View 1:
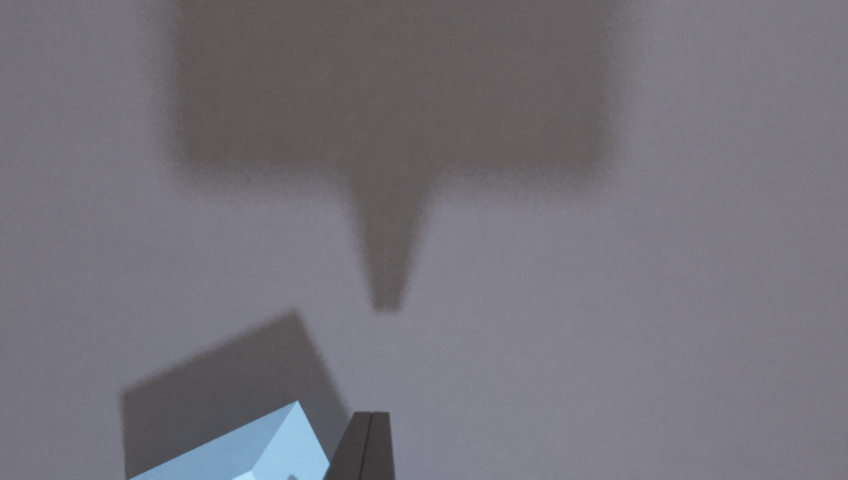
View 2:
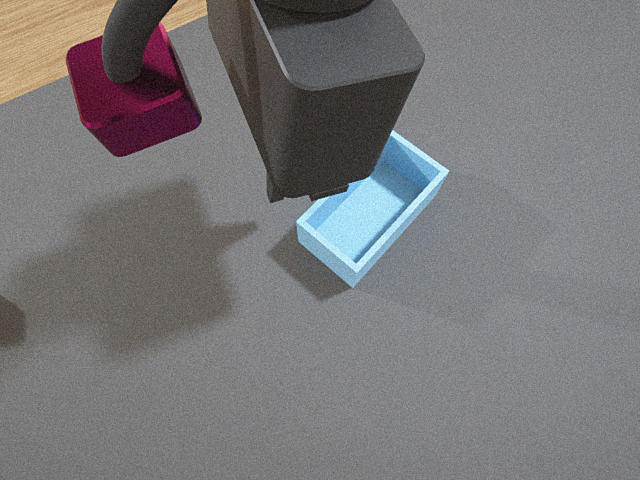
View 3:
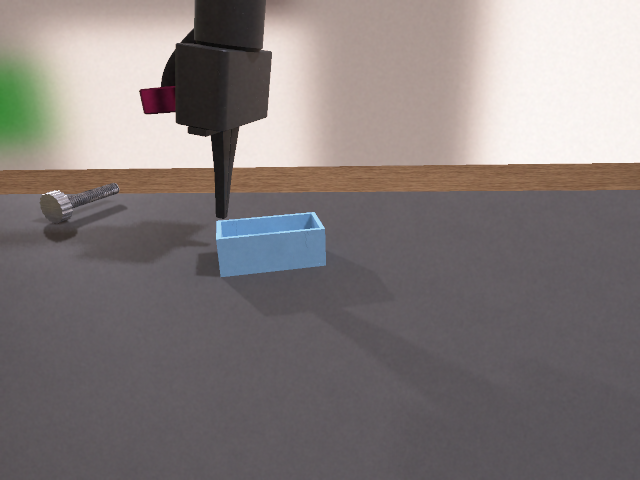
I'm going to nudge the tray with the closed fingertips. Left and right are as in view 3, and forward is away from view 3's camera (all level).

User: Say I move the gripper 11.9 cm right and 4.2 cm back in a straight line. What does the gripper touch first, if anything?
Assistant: The tray
